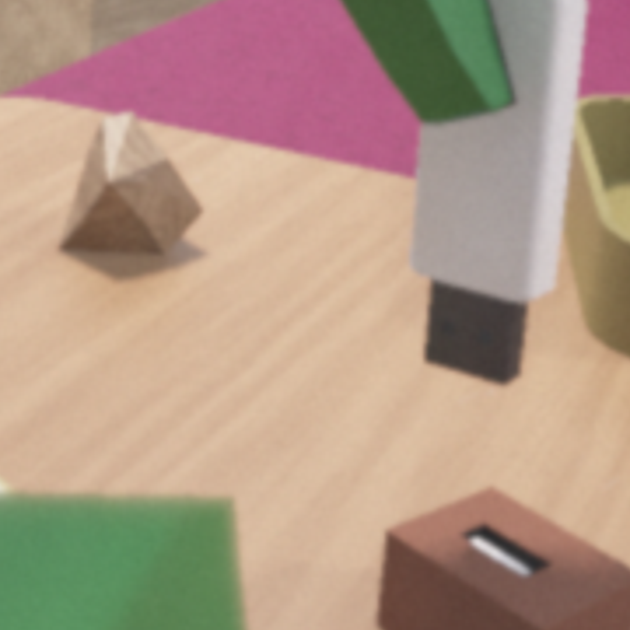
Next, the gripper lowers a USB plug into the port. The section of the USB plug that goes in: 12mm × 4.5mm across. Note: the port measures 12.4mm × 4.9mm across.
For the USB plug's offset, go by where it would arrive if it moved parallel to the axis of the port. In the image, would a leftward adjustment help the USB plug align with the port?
No

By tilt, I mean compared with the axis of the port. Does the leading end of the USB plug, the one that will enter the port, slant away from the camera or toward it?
toward

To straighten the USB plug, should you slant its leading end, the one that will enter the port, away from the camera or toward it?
away

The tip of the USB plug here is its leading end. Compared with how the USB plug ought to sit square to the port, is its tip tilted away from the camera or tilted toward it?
Toward it

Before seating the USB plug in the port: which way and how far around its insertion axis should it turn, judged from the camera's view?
clockwise 14.8°

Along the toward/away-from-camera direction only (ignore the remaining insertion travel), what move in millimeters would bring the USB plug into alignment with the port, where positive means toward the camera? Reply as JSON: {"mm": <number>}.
{"mm": 6.2}

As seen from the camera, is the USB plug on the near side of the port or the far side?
far

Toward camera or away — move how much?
6.2 mm toward the camera.
